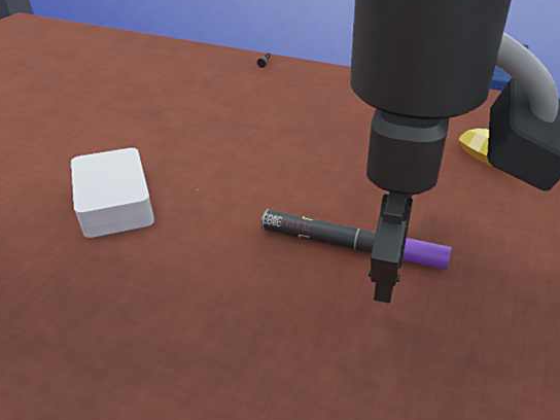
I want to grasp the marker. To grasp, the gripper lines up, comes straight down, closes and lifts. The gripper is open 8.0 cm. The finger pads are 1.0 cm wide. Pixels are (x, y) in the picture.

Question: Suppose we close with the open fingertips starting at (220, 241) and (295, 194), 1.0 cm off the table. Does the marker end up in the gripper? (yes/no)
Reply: no
